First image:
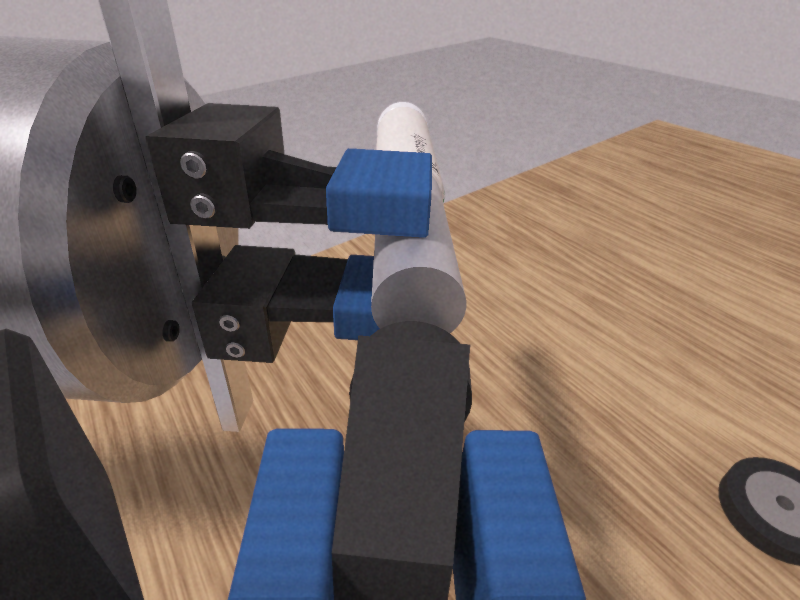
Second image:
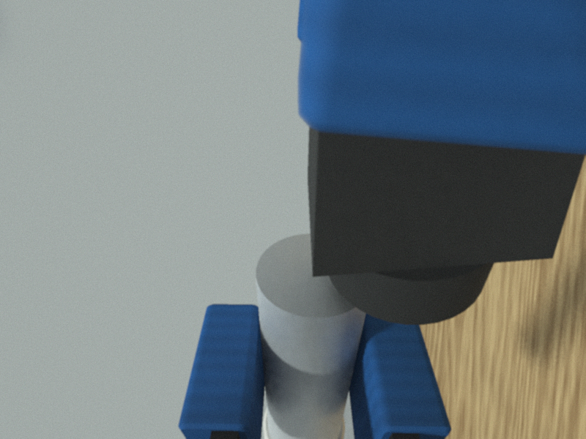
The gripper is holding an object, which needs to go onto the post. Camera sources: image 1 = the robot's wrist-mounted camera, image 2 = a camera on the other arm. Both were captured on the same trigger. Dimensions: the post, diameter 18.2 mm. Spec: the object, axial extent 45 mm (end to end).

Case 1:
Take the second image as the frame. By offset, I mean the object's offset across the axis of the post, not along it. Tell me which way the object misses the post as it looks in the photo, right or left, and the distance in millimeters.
Right, 12.5 millimeters
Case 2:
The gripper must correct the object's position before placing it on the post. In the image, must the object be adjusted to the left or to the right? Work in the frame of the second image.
To the left
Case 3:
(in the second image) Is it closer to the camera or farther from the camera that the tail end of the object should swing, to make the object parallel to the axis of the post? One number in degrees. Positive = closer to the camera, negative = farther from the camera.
-8
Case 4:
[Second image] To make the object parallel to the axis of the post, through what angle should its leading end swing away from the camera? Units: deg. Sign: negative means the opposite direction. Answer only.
-8
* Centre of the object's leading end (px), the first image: (413, 368)
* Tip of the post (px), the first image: (418, 307)
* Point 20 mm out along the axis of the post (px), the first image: (425, 383)
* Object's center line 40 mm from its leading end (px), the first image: (393, 560)
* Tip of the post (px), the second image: (313, 269)
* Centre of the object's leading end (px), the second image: (400, 257)
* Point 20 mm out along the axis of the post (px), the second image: (321, 152)
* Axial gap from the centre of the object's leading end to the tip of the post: 3.4 mm
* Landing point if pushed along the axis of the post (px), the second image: (396, 273)
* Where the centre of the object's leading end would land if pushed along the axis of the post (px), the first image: (412, 357)
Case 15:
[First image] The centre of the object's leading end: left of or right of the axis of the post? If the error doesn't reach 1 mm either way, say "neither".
Left
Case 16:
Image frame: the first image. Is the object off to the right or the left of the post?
It's off to the left.
